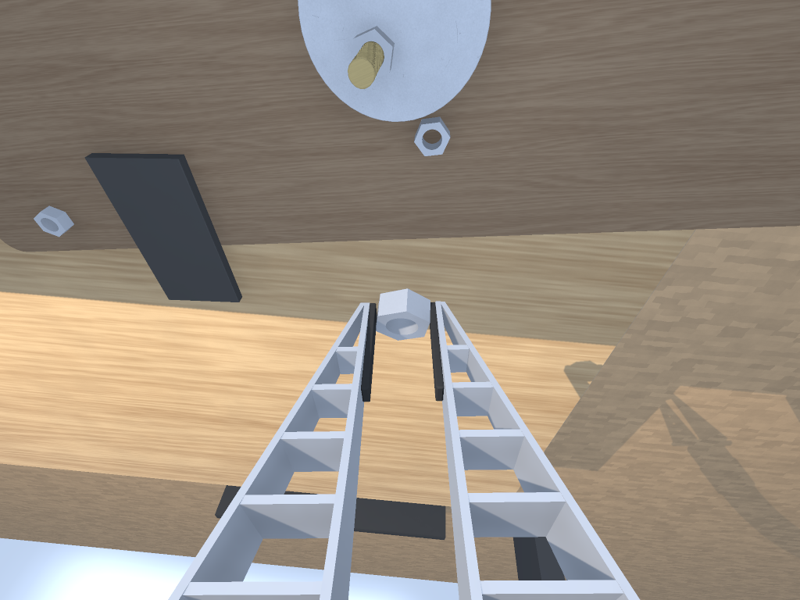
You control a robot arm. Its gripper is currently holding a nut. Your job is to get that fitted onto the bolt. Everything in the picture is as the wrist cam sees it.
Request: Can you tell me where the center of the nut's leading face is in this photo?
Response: [403, 304]
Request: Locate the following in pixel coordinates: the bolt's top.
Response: [361, 73]
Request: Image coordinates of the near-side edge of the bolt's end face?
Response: [363, 58]
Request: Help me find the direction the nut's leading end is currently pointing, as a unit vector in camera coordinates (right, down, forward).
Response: [0.06, -0.83, 0.55]
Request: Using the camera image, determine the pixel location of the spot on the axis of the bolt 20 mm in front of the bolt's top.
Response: [353, 86]
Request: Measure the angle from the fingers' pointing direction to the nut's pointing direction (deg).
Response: 17 degrees
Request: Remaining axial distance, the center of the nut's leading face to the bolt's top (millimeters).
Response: 75.6 mm
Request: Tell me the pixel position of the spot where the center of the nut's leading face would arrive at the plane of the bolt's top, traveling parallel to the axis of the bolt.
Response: [413, 207]
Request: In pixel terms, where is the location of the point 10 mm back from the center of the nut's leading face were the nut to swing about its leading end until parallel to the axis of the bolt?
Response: [401, 322]
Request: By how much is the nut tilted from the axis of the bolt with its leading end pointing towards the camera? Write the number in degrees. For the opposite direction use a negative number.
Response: 12
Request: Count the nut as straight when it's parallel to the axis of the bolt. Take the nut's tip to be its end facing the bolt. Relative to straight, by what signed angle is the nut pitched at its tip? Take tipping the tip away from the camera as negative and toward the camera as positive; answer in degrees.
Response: +12°
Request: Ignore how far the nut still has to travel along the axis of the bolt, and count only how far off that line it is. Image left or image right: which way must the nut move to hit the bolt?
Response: Image left
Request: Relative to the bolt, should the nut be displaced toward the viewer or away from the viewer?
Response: Toward the viewer
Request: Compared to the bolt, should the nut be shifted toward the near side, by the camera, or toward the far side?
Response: Toward the near side, 54.2 mm.
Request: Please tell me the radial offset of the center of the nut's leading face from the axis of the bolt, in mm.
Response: 66.4 mm
